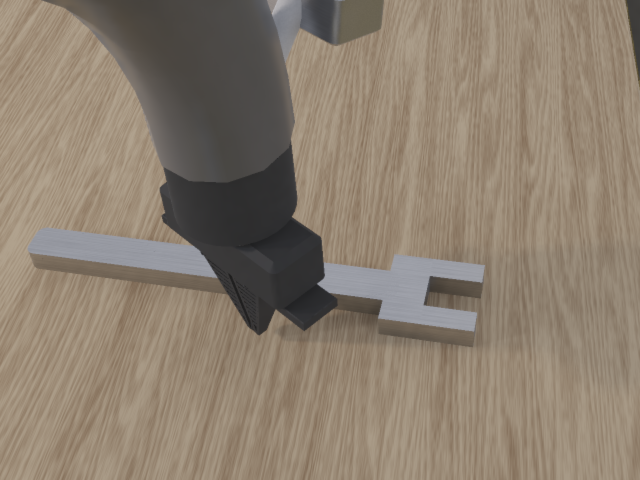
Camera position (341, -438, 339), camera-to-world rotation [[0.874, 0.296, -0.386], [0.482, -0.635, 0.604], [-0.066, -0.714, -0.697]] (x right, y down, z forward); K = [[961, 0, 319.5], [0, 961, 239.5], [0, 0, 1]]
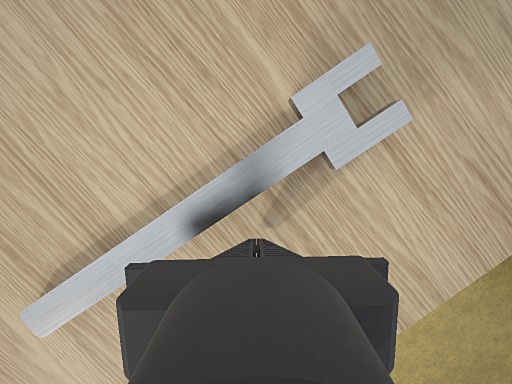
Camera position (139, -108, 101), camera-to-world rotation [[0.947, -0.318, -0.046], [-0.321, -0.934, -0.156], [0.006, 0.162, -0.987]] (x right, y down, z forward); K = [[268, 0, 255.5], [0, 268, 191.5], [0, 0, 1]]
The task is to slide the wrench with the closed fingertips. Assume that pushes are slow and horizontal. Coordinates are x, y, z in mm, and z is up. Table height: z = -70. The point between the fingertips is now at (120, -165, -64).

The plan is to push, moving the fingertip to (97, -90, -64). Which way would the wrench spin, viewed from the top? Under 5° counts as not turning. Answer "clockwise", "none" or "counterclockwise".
counterclockwise
